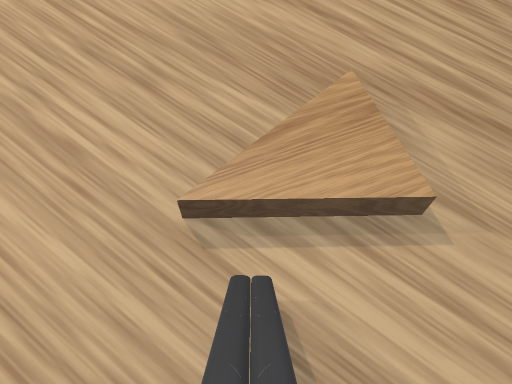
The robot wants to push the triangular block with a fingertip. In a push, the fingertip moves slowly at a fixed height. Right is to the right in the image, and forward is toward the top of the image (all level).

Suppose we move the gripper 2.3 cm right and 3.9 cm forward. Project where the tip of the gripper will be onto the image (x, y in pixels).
(314, 182)

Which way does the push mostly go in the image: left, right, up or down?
up

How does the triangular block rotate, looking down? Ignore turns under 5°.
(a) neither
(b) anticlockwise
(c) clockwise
a
